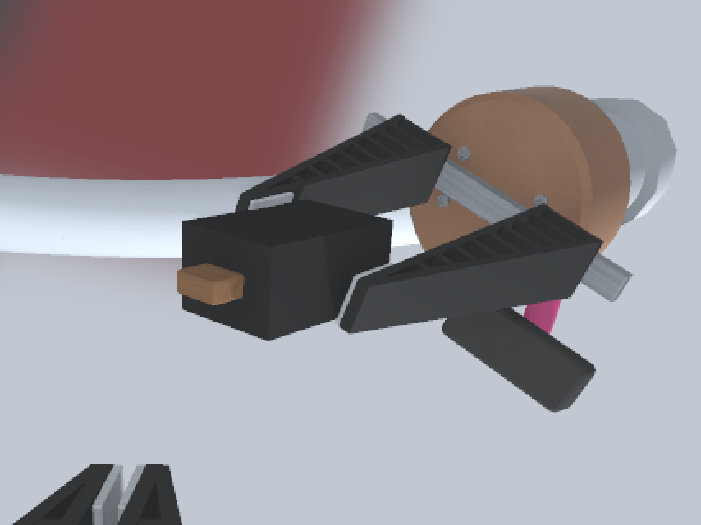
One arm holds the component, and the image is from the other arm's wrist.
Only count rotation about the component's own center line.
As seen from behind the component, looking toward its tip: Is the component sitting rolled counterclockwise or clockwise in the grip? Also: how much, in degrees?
20° clockwise
